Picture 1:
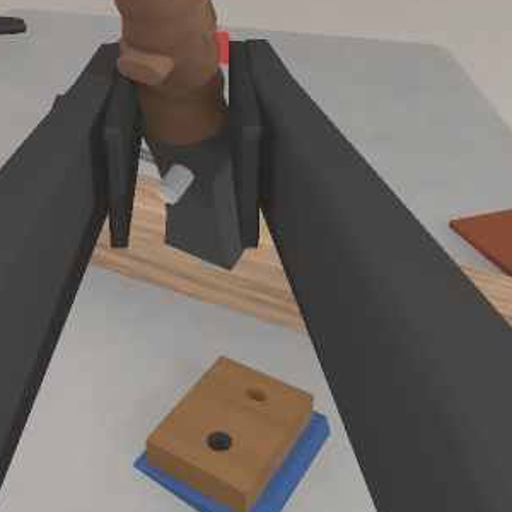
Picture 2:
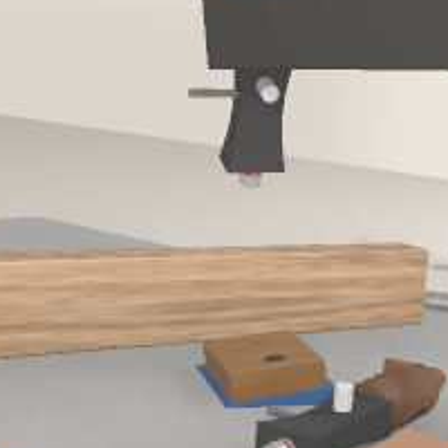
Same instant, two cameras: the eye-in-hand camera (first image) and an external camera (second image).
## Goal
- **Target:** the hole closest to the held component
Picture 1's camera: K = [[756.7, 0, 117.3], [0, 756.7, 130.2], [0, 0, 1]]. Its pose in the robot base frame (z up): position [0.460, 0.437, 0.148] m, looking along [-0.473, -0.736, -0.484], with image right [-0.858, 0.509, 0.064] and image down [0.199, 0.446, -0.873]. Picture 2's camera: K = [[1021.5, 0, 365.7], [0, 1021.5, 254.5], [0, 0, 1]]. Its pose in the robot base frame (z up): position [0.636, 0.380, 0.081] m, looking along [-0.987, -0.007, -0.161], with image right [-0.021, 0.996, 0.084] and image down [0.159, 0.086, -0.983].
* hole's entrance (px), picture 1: x=219, y=441
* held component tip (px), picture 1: x=211, y=256
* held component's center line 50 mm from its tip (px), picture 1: x=175, y=60
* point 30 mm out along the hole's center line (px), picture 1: x=219, y=331
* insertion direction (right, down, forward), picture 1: [0.05, 0.91, 0.40]
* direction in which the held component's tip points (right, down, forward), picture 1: [0.19, 0.71, 0.67]
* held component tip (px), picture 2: x=249, y=183
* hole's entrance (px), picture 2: x=274, y=358
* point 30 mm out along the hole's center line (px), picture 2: x=265, y=247
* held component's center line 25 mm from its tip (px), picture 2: x=259, y=91
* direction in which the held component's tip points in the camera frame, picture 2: [-0.15, 0.86, 0.49]
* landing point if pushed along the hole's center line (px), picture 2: x=263, y=358
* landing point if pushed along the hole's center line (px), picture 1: x=212, y=432

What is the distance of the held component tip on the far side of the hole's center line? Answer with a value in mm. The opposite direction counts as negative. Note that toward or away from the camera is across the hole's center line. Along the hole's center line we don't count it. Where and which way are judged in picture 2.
1

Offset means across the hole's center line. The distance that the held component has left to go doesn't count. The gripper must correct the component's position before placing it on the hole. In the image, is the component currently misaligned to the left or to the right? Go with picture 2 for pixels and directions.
To the left

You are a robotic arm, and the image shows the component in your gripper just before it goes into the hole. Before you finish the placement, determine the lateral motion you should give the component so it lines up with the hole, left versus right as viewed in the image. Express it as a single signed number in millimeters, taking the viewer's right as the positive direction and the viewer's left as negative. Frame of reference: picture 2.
+3 mm

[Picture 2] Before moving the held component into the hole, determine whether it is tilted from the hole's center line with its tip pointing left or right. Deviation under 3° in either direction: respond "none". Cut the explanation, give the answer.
left

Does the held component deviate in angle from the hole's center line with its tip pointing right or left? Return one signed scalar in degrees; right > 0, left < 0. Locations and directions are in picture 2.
-9

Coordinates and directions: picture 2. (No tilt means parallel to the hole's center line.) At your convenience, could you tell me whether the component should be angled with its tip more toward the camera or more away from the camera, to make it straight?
Toward

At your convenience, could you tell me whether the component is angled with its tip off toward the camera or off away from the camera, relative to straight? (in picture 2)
Away

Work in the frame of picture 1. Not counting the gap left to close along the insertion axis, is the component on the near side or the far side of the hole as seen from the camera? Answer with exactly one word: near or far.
far

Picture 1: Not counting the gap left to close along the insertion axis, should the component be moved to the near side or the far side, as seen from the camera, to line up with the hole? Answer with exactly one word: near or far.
near

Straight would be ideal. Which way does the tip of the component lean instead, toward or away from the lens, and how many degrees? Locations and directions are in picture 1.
Away from the lens, 20°

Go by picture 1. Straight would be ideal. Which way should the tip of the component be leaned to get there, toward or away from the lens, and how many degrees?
Toward the lens, 20°
